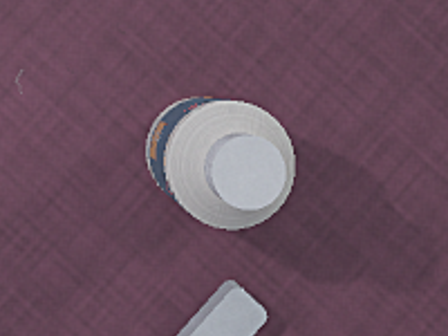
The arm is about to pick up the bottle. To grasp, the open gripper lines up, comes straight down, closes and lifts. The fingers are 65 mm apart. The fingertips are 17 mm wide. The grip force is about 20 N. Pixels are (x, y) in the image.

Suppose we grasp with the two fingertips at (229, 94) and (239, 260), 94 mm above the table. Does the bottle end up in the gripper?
Yes
